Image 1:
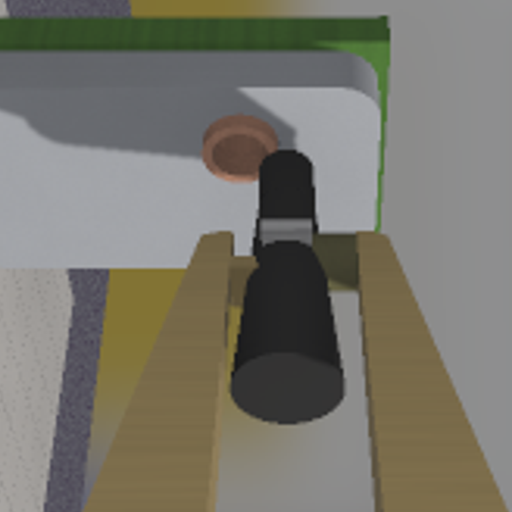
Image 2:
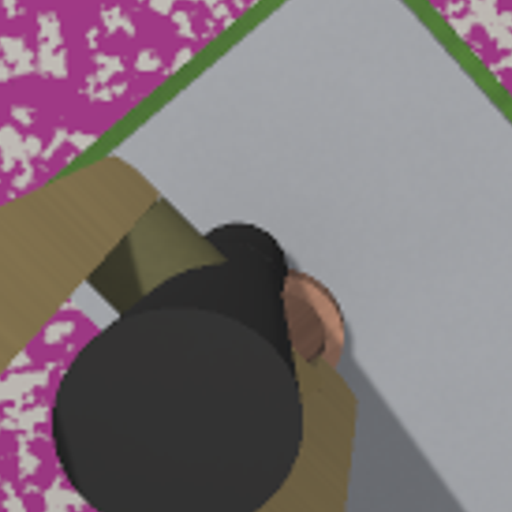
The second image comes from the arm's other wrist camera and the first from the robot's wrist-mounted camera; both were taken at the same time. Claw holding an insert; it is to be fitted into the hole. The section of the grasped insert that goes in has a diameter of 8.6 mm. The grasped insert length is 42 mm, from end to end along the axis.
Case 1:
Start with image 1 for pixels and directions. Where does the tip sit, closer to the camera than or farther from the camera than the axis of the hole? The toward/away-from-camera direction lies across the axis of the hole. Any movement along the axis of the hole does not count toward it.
farther

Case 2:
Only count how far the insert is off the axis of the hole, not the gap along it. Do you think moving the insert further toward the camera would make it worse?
No

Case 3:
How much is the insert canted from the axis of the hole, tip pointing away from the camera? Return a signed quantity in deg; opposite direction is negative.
0

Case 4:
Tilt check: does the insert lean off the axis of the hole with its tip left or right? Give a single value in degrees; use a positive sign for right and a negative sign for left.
0
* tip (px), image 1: [286, 168]
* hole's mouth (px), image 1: [240, 155]
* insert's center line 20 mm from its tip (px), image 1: [286, 263]
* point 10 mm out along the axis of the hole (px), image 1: [238, 200]
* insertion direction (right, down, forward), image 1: [0.01, -0.62, 0.78]
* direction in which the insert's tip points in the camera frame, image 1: [0.00, -0.62, 0.78]
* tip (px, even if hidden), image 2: [238, 268]
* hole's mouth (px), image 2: [276, 339]
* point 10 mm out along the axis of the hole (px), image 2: [269, 372]
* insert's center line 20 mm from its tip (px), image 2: [215, 328]
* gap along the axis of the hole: 0.6 mm
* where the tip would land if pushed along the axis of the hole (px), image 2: [238, 266]
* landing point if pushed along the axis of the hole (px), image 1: [286, 165]

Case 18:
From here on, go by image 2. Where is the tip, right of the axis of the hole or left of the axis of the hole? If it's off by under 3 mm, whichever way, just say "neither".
left

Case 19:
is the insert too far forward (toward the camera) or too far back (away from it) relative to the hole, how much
too far forward, 5.8 mm

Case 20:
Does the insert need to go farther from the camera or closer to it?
Farther from the camera, by 5.8 mm.
